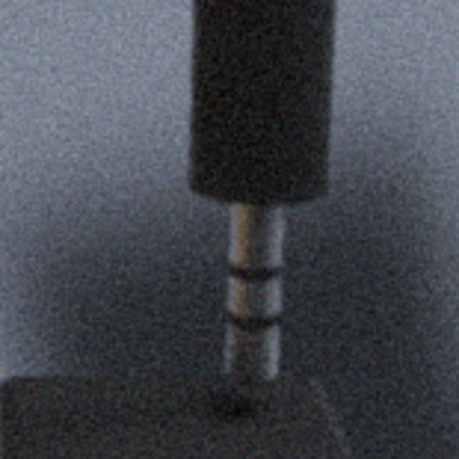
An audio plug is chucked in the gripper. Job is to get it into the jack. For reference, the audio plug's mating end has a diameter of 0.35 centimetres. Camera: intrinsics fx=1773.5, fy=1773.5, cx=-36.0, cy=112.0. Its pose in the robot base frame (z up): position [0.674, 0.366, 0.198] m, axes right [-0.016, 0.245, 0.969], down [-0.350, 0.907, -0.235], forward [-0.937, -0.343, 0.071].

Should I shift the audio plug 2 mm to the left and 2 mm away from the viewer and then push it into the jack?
Not yet. That move goes the wrong way. Shift the audio plug 2 mm to the left and 2 mm toward the viewer. Then push it straight in.

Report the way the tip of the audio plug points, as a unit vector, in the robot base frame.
[-0.56, 0.80, -0.20]

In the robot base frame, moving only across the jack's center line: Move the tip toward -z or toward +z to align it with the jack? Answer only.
-z

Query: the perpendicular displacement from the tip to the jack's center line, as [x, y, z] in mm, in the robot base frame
[1.5, 0.6, -2.1]

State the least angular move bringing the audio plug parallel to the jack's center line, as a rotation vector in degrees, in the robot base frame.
[0, 1, 1]
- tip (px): (251, 378)
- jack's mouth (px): (227, 408)
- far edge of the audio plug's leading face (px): (251, 371)
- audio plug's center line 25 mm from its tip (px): (263, 28)
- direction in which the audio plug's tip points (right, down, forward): [0.01, 0.97, 0.24]
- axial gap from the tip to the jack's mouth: 1 mm
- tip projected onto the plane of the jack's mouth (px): (251, 397)
